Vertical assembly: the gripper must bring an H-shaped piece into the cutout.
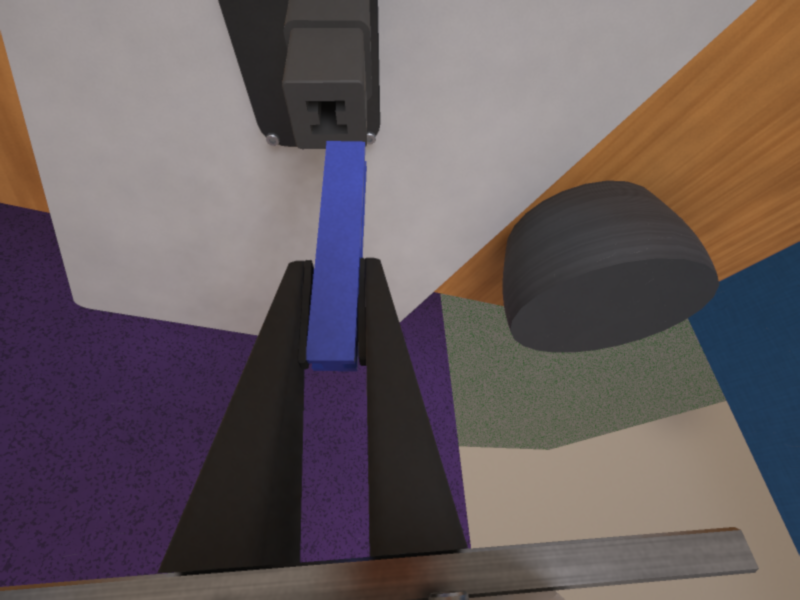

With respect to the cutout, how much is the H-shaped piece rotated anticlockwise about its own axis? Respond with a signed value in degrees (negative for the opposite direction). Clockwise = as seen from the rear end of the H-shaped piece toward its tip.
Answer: 0
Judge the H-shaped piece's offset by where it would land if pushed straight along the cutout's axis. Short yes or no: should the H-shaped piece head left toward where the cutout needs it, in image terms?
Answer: Yes
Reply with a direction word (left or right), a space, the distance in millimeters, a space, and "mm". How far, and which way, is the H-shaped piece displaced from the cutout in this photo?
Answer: right 5.9 mm
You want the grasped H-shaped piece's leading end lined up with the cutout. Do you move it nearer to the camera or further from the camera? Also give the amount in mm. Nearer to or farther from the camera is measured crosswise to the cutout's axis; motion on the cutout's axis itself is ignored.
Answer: Nearer, 2.5 mm
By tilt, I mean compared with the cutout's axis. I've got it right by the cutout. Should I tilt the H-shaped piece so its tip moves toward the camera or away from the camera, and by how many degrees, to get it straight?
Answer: Tip away from the camera, 8°
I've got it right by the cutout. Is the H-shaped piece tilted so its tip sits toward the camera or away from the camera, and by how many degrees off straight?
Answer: Tip toward the camera, 8°
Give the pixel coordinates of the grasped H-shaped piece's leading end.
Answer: [347, 155]
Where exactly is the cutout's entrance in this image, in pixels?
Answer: [327, 118]
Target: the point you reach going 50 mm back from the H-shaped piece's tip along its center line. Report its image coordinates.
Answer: [335, 327]
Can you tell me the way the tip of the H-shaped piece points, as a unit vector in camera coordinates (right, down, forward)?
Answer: [0.01, -0.92, 0.38]
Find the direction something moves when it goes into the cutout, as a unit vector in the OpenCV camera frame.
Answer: [-0.05, -0.86, 0.51]
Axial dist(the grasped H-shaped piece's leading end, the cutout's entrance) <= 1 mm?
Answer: No
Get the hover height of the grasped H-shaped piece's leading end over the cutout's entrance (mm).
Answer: 11.4 mm
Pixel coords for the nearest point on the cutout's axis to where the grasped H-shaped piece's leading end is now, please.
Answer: [326, 145]
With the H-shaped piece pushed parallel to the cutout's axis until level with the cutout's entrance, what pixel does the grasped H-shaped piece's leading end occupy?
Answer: [348, 128]
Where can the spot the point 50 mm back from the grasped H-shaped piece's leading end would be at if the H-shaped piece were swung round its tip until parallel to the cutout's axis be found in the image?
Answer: [344, 314]
